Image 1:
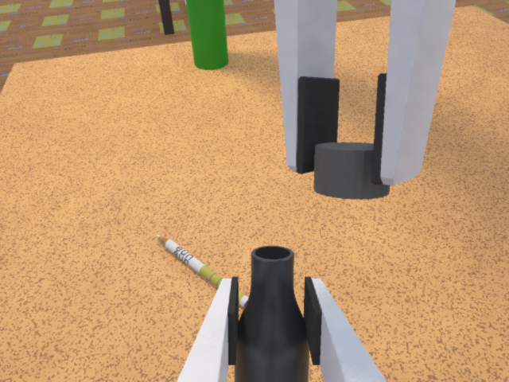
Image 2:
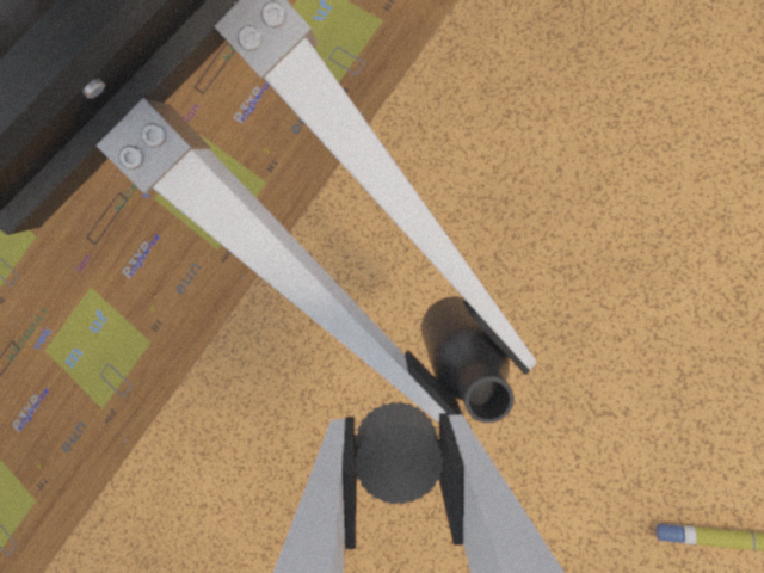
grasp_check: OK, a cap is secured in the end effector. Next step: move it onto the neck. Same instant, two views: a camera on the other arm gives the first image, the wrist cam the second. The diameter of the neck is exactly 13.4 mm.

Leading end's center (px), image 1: (350, 190)
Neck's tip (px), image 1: (272, 252)
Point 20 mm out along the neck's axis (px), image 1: (273, 189)
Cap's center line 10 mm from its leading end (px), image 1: (352, 151)
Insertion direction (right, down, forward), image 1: [0.00, 0.98, 0.22]
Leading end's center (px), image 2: (396, 439)
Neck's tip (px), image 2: (489, 400)
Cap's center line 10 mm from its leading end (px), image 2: (398, 461)
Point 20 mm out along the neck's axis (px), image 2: (506, 434)
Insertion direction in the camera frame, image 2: [-0.03, -0.22, 0.98]
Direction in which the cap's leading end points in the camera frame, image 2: [-0.03, -0.22, 0.98]
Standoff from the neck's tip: 23.4 mm
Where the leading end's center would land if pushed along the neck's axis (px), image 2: (391, 399)
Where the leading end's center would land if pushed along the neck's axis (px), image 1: (346, 277)
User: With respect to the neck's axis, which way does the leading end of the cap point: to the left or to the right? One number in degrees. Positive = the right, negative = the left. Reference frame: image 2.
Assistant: 0.0
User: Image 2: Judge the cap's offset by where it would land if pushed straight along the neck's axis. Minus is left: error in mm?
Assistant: -24.7 mm
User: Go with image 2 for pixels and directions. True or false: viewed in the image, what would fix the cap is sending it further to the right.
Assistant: True
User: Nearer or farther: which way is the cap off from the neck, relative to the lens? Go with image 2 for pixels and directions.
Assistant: Nearer
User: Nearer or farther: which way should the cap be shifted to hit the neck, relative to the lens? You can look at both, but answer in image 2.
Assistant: Farther
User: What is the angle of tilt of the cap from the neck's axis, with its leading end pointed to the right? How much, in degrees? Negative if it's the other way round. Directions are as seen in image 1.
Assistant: 0.0
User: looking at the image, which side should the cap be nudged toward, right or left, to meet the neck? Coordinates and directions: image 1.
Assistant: left
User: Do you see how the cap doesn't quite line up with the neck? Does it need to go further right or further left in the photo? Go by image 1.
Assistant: It needs to go further left.
